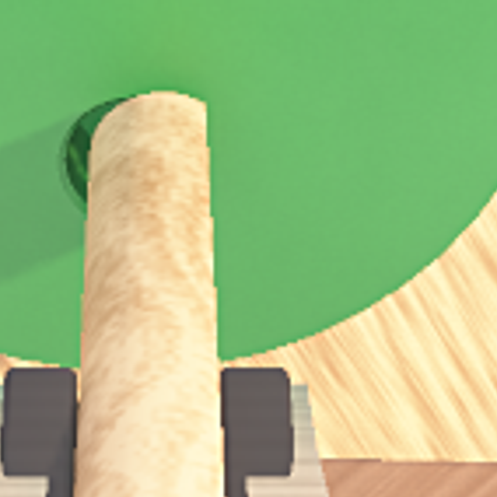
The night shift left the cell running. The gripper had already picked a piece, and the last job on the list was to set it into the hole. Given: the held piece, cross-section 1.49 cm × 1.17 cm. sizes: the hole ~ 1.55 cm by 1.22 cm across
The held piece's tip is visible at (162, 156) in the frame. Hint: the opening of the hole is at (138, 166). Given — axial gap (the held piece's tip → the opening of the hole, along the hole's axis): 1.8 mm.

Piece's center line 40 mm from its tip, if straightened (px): (149, 415)
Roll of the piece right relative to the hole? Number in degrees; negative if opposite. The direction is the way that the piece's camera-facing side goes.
0
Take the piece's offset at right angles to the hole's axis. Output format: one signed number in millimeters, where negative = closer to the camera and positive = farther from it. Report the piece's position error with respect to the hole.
-2.7
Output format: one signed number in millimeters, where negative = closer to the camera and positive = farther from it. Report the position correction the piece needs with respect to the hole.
2.7
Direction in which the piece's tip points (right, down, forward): [0.00, -0.64, 0.77]
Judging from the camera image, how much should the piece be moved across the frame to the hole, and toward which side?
2.4 mm toward the left
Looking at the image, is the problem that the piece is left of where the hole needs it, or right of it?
It's right of it.
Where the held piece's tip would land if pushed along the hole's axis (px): (162, 146)
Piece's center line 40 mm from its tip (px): (165, 412)
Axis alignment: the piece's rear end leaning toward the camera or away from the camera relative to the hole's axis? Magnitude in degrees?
Toward, 1°
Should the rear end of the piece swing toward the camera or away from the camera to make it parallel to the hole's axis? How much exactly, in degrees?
Away, 1°
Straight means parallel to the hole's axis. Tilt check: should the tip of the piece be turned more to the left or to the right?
right
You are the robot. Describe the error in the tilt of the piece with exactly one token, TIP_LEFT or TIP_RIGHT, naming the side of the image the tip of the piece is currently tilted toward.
TIP_LEFT
